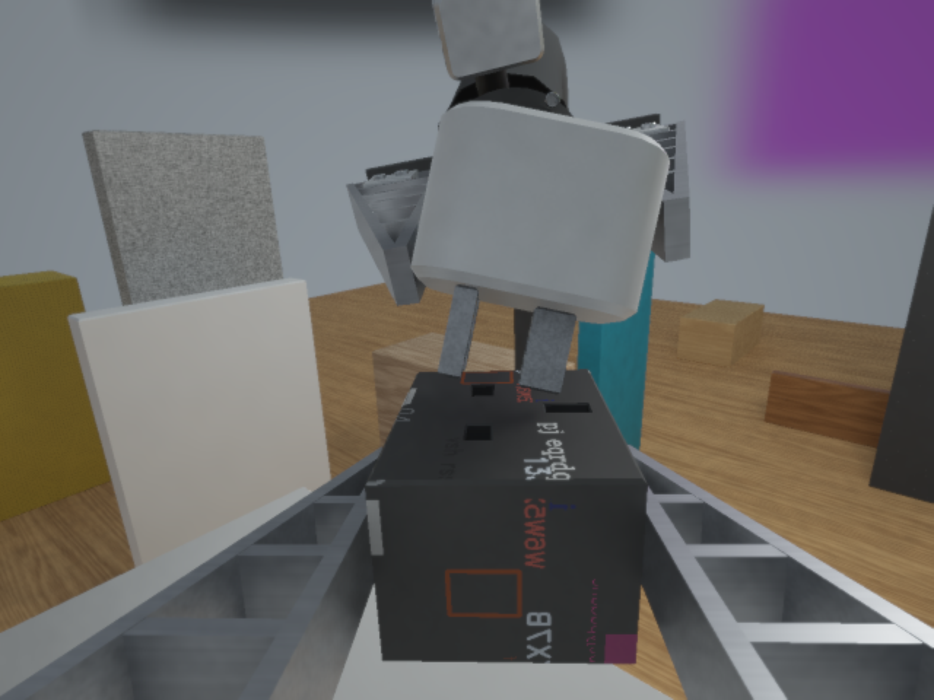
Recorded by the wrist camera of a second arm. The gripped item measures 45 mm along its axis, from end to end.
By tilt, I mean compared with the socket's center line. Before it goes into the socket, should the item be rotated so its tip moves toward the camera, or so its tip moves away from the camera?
It should be rotated so its tip moves away from the camera.
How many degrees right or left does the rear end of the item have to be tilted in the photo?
13° left.
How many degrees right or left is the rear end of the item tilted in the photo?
13° right.
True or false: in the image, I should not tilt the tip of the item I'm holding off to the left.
True
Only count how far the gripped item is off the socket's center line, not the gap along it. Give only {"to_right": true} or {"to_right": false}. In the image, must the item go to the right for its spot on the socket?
{"to_right": true}
